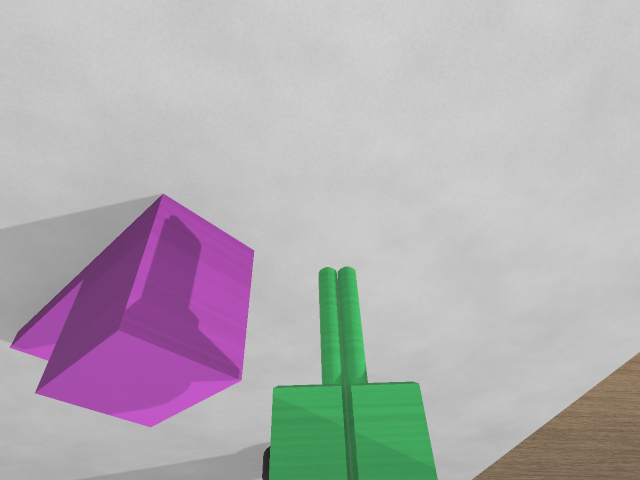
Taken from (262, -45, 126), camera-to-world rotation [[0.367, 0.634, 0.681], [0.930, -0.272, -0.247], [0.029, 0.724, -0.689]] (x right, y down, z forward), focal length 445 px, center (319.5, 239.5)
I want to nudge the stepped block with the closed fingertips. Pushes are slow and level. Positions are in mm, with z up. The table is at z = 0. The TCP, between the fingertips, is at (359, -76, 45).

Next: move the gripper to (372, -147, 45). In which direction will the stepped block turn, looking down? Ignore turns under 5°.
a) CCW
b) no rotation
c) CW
b
